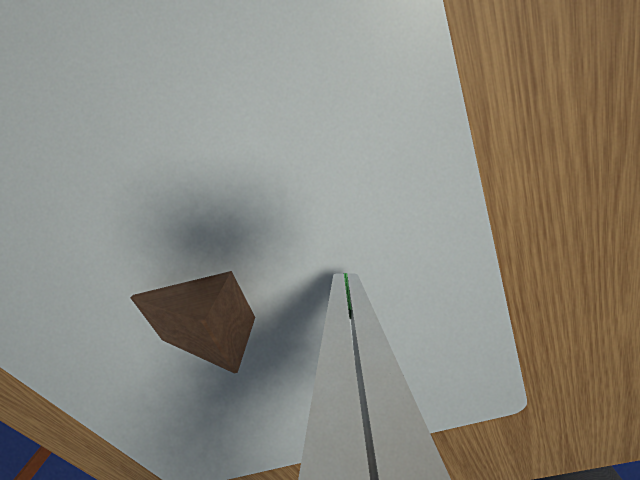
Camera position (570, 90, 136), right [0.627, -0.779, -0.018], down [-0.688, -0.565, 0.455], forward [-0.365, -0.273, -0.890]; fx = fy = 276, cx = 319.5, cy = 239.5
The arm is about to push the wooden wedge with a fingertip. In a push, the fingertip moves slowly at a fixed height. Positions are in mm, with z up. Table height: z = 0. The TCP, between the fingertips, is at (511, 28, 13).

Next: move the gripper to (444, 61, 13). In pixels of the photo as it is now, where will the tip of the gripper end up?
(228, 320)

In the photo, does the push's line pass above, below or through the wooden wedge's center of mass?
Below it

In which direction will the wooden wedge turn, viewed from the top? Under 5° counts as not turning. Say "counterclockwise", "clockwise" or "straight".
clockwise
